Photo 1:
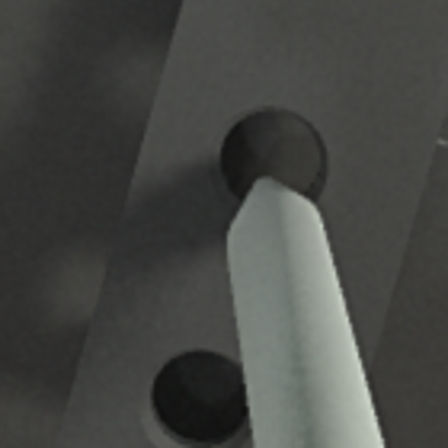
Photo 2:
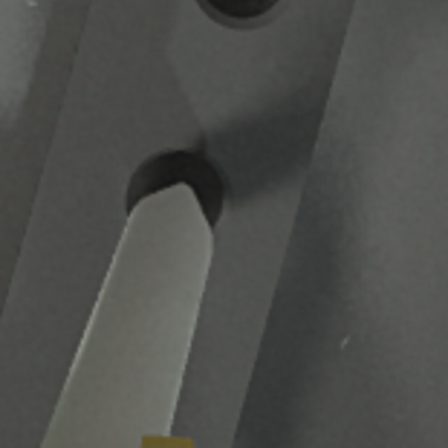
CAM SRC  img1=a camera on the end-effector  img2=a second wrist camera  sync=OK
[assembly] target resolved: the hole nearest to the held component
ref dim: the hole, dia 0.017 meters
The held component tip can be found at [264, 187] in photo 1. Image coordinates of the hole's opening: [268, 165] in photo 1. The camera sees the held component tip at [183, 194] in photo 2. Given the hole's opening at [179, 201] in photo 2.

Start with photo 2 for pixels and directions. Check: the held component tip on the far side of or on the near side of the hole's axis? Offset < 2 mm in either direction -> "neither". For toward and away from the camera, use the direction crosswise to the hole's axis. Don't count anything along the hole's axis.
near side
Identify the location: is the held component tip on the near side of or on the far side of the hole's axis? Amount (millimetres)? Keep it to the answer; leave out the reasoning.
near side, 3 mm
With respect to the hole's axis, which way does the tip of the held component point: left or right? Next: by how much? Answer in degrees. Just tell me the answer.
right, 14°
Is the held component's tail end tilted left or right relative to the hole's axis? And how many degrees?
left, 14°
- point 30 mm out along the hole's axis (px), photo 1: [241, 285]
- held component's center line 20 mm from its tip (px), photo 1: [280, 267]
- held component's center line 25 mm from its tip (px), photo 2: [156, 281]
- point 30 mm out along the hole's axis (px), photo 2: [194, 319]
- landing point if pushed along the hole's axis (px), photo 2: [182, 187]
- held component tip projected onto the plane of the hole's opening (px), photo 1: [265, 180]
